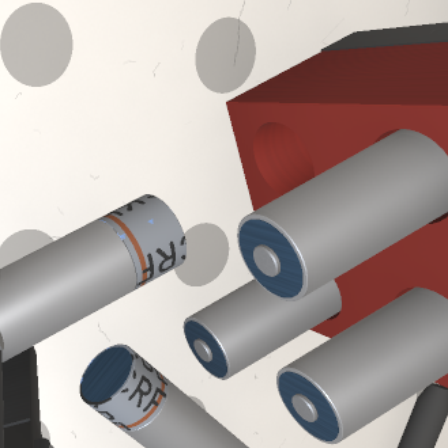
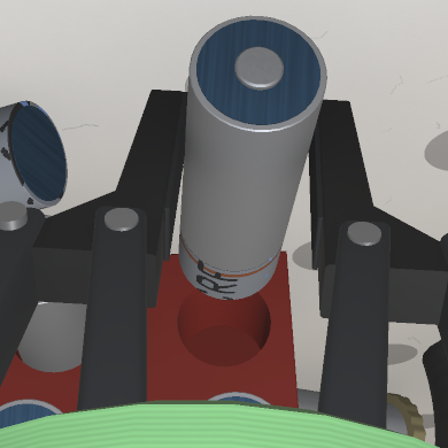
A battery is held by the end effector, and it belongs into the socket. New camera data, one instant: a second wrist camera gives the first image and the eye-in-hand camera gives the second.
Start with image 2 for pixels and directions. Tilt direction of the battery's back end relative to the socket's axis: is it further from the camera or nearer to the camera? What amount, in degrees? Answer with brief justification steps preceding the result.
Tip at (228,253)
50 mm back along its center line: (247,136)
If it were straight, that would be at (235,124)
The difference has a component of 10.4 px nearer to the camera
At about 5.0 px/mm, that's 10.4 / 5.0 = 2.1 mm
Its back end leans asin(2.1 / 50) = 2° that way, so its tip points further from the camera
=> 2° nearer

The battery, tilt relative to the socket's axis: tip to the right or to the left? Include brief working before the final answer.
Tip at (228,253)
50 mm back along its center line: (247,136)
If it were straight, that would be at (235,124)
The difference has a component of 12.7 px to the right
At about 5.93 px/mm, that's 12.7 / 5.93 = 2.1 mm
Its back end leans asin(2.1 / 50) = 2° that way, so its tip points to the left
=> Left

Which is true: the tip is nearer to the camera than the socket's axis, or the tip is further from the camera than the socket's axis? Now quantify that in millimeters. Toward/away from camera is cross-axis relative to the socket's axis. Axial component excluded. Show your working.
Image 2: tip at (228,253), socket at (224,321)
Image 1: tip at (162,230), socket at (282,161)
Let g be the gap along the axis, d the offset away from image 2's camera, and s the offset to the right in image 2
s ≈ 0.0 mm
In image 2 it looks 14.2 mm out along the axis: 0.37 g + 0.93 d = 14.2
In image 1 it looks 33.0 mm out along the axis: 0.83 g + 0.49 d - 0.28 s = 33.0
Solving: g = 40.2 mm, d = -0.7 mm
=> 0.7 mm nearer
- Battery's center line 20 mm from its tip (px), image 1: (99,263)
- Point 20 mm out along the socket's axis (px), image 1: (223,194)
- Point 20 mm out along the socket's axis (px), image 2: (226,288)
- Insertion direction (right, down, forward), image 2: [-0.04, 0.53, 0.85]
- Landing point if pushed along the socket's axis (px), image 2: (224,325)
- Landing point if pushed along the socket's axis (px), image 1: (285,161)
